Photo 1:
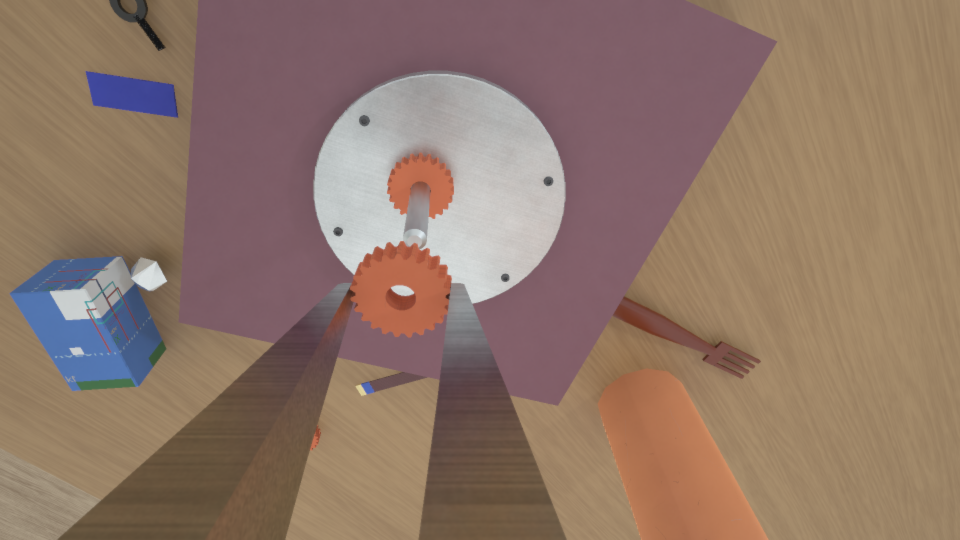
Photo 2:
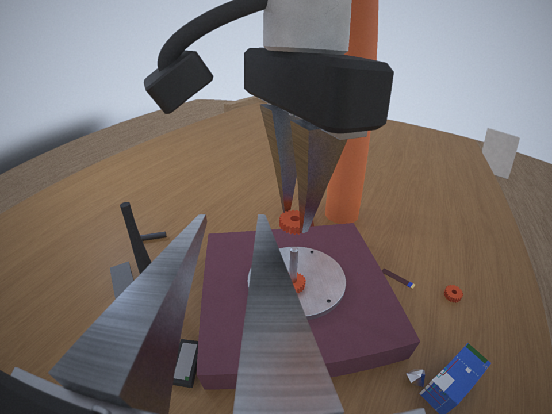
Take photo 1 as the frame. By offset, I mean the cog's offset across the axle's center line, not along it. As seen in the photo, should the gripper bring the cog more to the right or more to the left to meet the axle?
It should bring it more to the right.
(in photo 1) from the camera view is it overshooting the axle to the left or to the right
to the left
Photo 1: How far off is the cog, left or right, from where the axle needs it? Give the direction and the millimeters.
2 mm left
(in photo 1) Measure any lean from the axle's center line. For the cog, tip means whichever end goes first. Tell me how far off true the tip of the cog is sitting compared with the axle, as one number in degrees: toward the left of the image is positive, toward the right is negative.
-3.2°
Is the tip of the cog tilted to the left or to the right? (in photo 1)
The tip is tilted to the right.
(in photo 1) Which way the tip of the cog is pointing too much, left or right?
It points too much to the right.
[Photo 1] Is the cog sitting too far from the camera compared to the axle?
No
